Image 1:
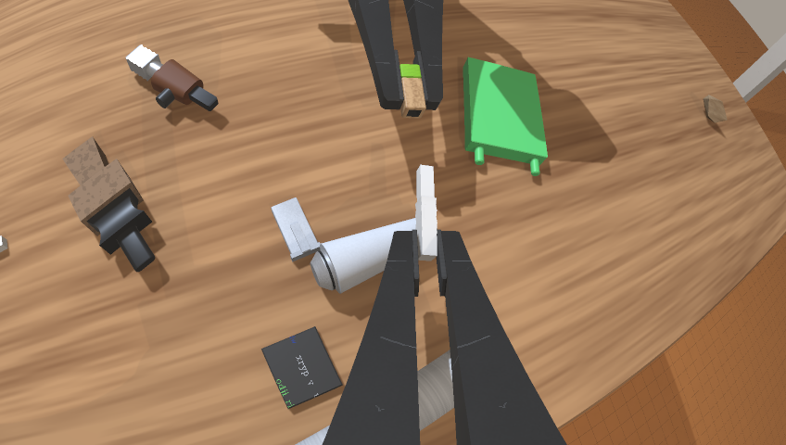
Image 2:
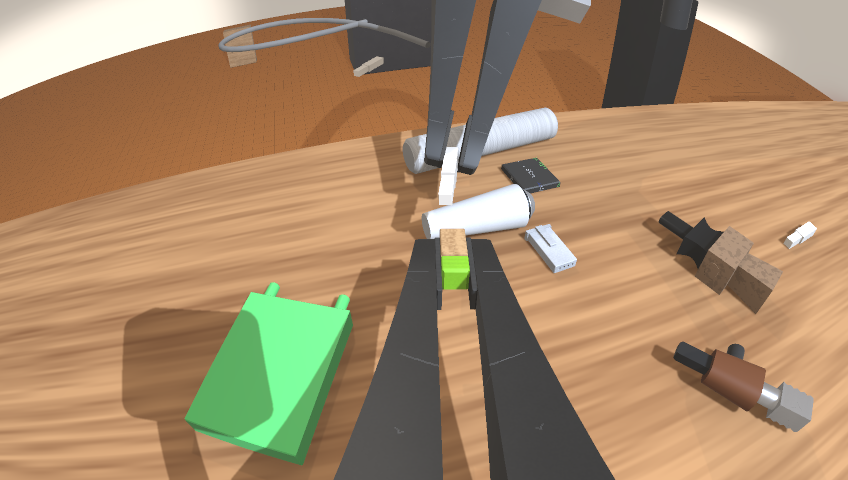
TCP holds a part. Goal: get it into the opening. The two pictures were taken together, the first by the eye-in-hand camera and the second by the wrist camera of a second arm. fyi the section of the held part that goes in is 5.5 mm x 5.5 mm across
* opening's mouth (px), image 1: (413, 113)
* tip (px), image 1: (424, 168)
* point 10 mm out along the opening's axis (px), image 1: (416, 133)
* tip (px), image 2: (445, 199)
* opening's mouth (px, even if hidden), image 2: (451, 238)
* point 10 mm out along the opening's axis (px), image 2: (450, 222)
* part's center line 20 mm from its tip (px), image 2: (449, 173)
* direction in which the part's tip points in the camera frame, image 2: [-0.13, 0.65, -0.75]
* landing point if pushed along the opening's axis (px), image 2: (448, 236)
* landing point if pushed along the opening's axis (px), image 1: (417, 112)
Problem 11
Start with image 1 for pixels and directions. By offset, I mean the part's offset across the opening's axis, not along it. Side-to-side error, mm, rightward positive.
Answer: 1.5 mm
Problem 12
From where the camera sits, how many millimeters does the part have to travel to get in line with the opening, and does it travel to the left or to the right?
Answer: 1.5 mm, to the left
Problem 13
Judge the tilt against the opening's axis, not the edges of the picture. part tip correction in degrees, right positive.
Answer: -5
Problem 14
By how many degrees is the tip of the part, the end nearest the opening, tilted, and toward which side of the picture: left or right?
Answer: 5° to the right
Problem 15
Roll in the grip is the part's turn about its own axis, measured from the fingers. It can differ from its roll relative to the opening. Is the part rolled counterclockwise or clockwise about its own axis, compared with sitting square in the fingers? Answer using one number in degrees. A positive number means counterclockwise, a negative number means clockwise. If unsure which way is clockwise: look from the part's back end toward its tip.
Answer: -15
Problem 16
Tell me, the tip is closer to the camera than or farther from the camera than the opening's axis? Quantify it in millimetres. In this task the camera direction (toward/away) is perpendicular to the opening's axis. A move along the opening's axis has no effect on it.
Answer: 0.1 mm closer
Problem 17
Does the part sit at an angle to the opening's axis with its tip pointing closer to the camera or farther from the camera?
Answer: farther
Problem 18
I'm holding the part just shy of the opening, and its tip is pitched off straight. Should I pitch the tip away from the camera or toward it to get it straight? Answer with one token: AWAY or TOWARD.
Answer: TOWARD
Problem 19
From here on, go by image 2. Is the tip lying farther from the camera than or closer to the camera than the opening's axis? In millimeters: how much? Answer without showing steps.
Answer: 0.7 mm closer
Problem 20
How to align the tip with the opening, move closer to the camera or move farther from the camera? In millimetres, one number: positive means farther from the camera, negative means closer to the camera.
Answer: 0.7
